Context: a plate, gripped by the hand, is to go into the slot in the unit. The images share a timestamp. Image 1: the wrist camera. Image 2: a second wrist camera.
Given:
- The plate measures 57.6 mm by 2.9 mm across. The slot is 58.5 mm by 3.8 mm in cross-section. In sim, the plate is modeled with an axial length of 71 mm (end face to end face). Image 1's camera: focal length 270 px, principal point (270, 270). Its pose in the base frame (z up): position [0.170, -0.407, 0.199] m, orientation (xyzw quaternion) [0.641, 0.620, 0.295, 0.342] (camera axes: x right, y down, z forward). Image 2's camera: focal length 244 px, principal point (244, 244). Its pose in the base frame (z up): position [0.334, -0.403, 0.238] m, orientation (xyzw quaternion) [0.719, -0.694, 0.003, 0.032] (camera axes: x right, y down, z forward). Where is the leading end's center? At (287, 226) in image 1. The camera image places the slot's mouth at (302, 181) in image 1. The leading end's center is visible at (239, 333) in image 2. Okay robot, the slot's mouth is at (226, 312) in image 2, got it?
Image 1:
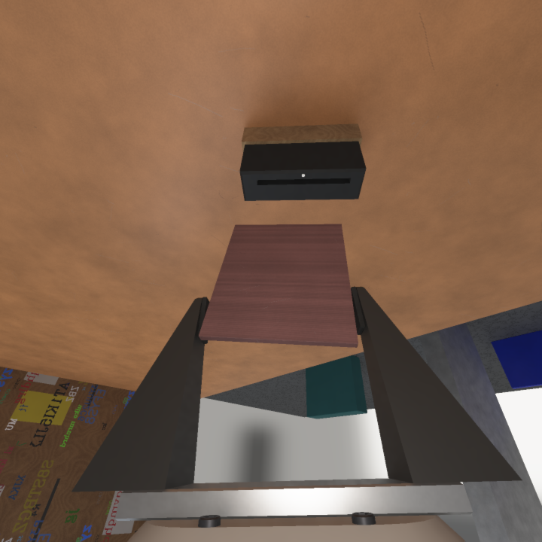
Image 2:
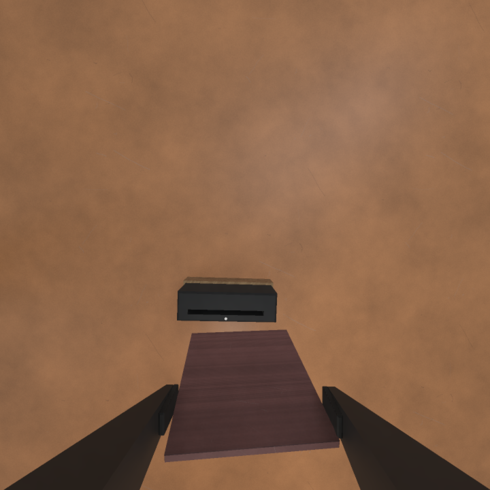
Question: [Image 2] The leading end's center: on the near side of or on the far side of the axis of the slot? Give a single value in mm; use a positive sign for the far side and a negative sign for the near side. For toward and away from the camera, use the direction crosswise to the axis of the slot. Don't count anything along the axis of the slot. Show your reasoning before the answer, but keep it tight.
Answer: Image 2: leading end at (239, 333), slot at (226, 312)
Image 1: leading end at (287, 226), slot at (302, 181)
Let g be the gap along the axis, d the offset away from image 2's camera, and s the offset to the right in image 2
s ≈ 9.6 mm
In image 2 it looks 11.5 mm out along the axis: 0.31 g + 0.95 d - 0.08 s = 11.5
In image 1 it looks 22.4 mm out along the axis: 0.58 g - 0.81 d - 0.04 s = 22.4
Solving: g = 39.4 mm, d = 0.1 mm
Answer: 0.1
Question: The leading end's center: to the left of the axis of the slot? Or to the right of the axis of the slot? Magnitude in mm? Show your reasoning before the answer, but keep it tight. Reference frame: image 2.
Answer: Leading end at (239, 333), slot at (226, 312)
Gap along the axis ≈ 39.5 mm
Pushed straight in, it lands at (238, 312)
Its miss has a component of 12.4 px right
Scale that way ≈ 1.3 px/mm
Offset = 12.4 / 1.3 = 9.5 mm
Answer: right, 9.5 mm
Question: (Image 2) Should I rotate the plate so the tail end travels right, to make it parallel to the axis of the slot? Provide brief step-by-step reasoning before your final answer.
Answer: Leading end at (239, 333)
50 mm back along its center line: (248, 400)
If it were straight, that would be at (243, 383)
The difference has a component of 5.3 px right
At about 2.45 px/mm, that's 5.3 / 2.45 = 2.2 mm
Its tail end leans asin(2.2 / 50) = 3° that way, so its leading end points left
Answer: no
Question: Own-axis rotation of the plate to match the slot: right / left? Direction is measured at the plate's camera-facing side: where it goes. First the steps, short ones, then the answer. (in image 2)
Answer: Across its leading end, its midline runs from (191, 335) to (286, 331)
Matched to the slot, that would run from (191, 333) to (286, 333)
So it's rolled about 2° left
Answer: right
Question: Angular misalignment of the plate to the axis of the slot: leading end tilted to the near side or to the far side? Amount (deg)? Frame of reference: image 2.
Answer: near side, 9°
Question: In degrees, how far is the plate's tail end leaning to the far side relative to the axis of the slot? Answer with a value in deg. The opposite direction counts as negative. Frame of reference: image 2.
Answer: 9
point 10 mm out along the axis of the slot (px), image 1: (303, 191)
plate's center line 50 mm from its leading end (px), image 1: (280, 297)
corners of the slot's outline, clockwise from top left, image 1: (256, 180), (350, 178), (349, 183), (257, 185)
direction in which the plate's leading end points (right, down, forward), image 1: [0.10, -0.71, 0.70]
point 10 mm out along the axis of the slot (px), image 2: (225, 317)
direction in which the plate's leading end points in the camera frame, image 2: [-0.09, -0.19, 0.98]
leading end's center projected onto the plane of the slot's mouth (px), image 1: (287, 182)
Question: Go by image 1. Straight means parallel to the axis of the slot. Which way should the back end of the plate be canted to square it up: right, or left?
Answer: It should be canted right.
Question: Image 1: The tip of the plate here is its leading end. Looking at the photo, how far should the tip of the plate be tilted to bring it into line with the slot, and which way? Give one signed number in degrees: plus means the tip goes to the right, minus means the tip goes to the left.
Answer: -2°
